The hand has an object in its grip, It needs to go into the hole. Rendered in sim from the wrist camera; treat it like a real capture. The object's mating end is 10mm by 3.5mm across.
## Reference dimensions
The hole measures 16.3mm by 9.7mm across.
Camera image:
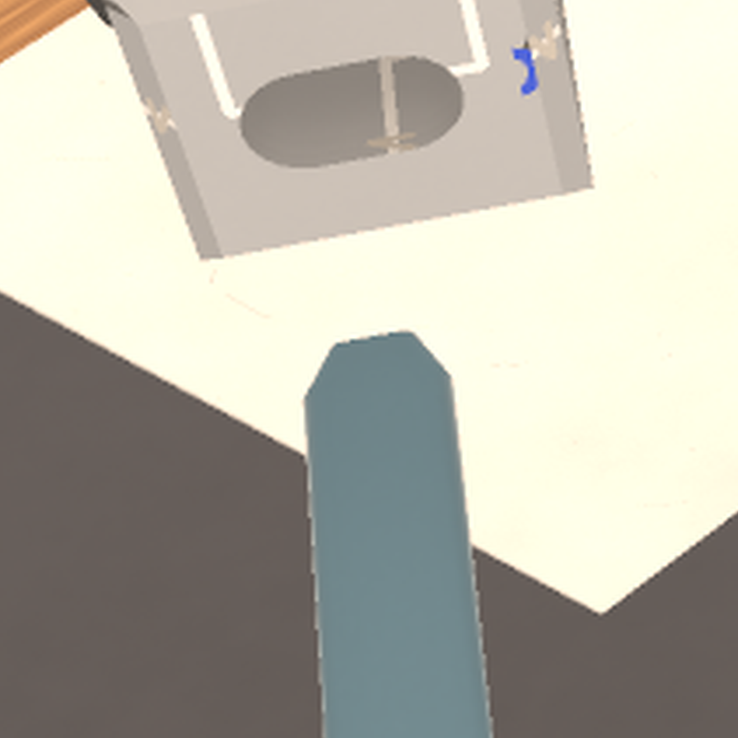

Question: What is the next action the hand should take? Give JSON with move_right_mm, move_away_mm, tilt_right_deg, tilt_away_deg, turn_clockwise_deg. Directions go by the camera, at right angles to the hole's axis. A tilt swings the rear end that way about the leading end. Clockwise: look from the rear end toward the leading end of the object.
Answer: {"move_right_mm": -0.2, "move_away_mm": -0.1, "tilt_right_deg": 0, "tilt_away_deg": 0, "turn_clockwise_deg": 0}
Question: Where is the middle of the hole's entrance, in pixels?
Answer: (351, 112)
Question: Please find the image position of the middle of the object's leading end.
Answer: (373, 345)
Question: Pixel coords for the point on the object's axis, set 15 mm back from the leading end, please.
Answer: (389, 528)
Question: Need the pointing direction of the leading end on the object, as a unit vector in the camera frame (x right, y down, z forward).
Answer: [-0.06, -0.72, 0.69]
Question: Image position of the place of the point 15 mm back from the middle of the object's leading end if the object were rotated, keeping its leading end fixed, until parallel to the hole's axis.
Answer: (389, 528)
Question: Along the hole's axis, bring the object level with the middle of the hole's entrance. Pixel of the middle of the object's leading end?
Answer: (354, 113)
